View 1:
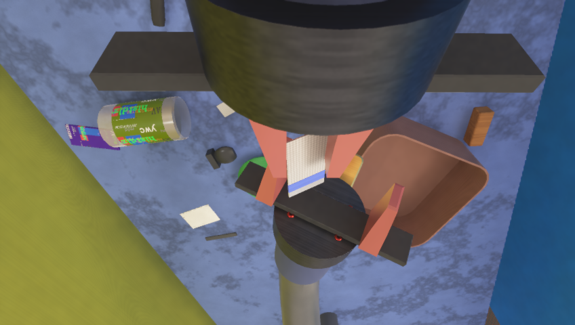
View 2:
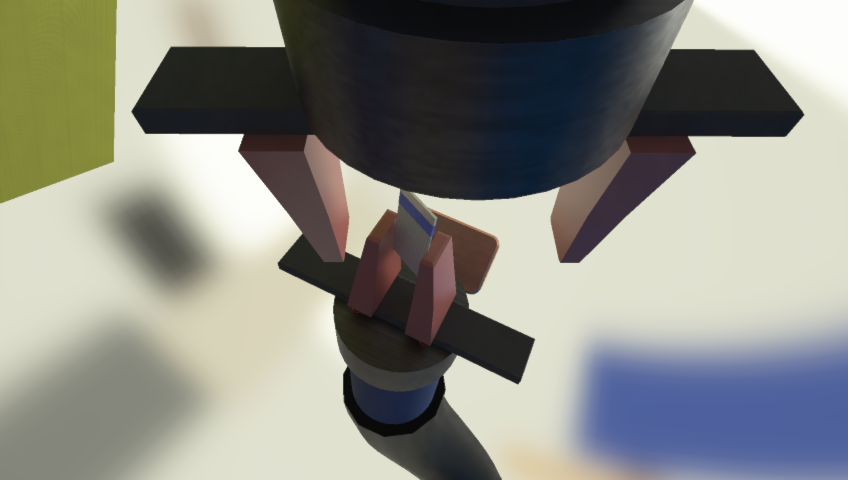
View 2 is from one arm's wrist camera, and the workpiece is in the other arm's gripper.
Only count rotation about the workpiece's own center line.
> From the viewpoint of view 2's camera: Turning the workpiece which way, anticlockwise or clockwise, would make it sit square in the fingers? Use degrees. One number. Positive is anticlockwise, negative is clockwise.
+26
